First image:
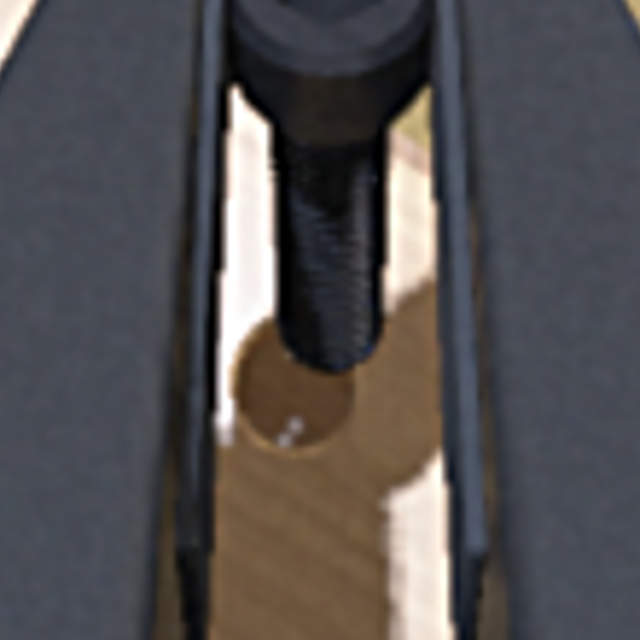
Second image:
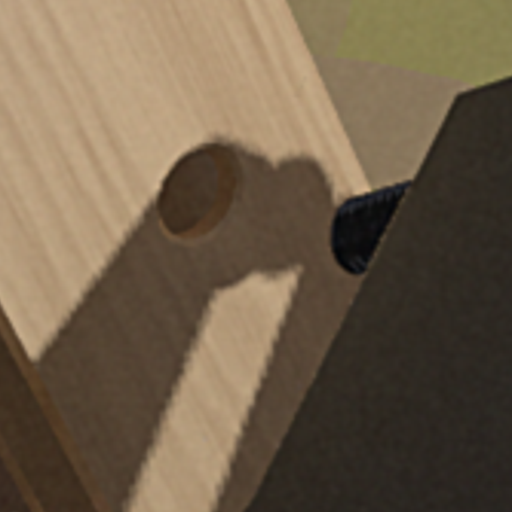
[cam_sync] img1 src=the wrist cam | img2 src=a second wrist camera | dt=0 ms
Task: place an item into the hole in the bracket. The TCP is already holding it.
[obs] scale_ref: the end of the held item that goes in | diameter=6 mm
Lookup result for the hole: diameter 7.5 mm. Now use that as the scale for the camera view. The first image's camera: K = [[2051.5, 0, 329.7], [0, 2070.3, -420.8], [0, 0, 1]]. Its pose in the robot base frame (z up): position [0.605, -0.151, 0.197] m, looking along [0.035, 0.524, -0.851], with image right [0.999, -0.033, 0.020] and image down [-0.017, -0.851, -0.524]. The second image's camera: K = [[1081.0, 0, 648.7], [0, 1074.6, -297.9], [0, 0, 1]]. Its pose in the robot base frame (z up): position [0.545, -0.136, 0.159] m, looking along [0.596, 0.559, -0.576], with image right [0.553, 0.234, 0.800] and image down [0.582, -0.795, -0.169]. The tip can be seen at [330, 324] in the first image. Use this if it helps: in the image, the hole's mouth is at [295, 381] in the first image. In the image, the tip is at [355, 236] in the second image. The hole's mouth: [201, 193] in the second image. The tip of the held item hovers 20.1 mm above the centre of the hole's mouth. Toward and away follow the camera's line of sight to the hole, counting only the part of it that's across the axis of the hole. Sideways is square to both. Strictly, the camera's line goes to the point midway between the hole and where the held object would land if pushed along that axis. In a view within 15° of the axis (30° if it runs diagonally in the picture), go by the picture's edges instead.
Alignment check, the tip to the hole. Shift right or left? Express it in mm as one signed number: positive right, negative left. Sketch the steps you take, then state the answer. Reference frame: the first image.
Tip at [330, 324], hole at [295, 381]
Gap along the axis ≈ 20.1 mm
Pushed straight in, it lands at [323, 396]
Its miss has a component of 27.9 px right
Scale that way ≈ 16.29 px/mm
Offset = 27.9 / 16.29 = 1.7 mm
Final answer: -1.7
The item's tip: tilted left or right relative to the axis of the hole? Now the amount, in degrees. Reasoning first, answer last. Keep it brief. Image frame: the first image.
Tip at [330, 324]
20 mm back along its center line: [330, 103]
If it were straight, that would be at [339, 225]
The difference has a component of 8.6 px left
At about 21.94 px/mm, that's 8.6 / 21.94 = 0.4 mm
Its back end leans asin(0.4 / 20) = 1° that way, so its tip points right
Final answer: Right, 1°
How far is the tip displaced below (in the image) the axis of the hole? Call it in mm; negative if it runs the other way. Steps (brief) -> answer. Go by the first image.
Tip at [330, 324], hole at [295, 381]
Gap along the axis ≈ 20.1 mm
Pushed straight in, it lands at [323, 396]
Its miss has a component of 14.8 px down in the image
Scale that way ≈ 17.36 px/mm
Offset = 14.8 / 17.36 = 0.9 mm
Final answer: 0.9
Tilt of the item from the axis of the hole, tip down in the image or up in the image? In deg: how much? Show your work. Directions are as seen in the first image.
Tip at [330, 324]
20 mm back along its center line: [330, 103]
If it were straight, that would be at [339, 225]
The difference has a component of 127.3 px up in the image
At about 22.13 px/mm, that's 127.3 / 22.13 = 5.8 mm
Its back end leans asin(5.8 / 20) = 17° that way, so its tip points down in the image
Final answer: Down, 17°
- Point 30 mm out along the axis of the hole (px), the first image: [299, 261]
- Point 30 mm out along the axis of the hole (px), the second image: [430, 231]
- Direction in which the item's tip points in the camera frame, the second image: [-0.83, 0.40, 0.40]
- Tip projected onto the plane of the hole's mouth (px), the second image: [211, 210]
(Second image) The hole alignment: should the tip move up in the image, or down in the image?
Up
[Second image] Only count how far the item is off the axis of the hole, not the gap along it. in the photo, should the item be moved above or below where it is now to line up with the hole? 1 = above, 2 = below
1
